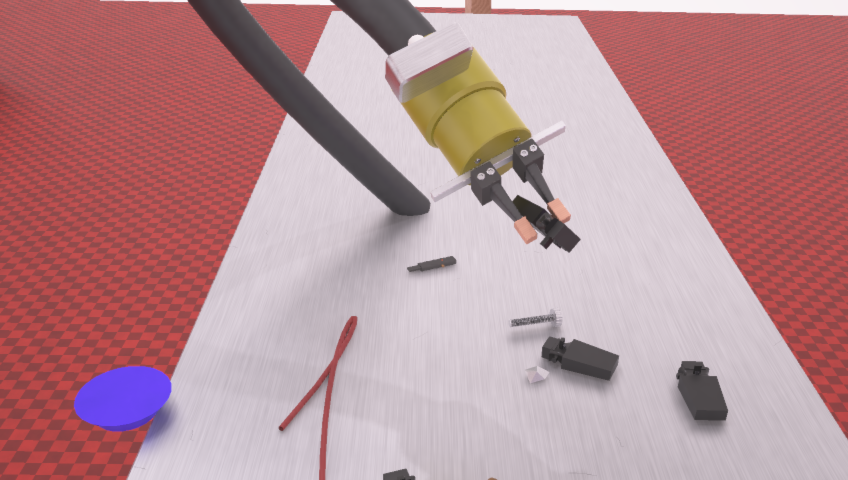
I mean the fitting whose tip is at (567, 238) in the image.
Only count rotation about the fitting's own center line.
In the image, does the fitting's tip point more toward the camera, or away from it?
Toward
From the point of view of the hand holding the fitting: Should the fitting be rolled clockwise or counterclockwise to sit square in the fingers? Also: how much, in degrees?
Counterclockwise, 23.8°
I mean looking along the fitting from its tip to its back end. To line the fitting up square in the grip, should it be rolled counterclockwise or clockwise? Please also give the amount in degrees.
Clockwise, 23.8°
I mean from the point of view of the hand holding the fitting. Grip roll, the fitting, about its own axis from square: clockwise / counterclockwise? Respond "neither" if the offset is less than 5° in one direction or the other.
Clockwise
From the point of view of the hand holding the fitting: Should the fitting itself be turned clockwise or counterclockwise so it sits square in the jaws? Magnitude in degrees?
Counterclockwise, 23.8°
